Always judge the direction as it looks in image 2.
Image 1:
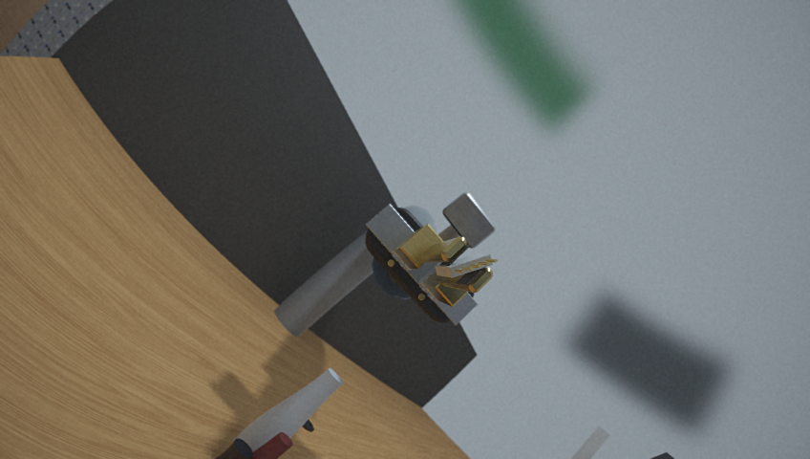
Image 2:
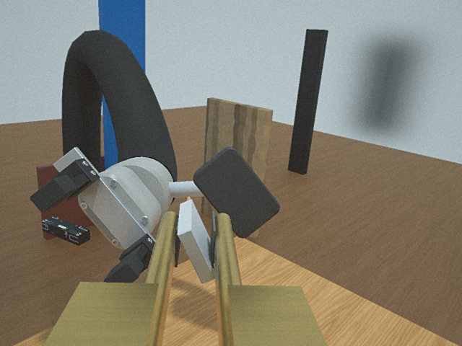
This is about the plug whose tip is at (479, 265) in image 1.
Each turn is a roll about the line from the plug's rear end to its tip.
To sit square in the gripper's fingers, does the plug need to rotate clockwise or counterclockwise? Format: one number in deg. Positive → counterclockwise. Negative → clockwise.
-26

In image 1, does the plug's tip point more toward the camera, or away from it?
Toward

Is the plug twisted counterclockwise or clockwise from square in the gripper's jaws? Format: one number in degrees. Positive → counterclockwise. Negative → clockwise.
26
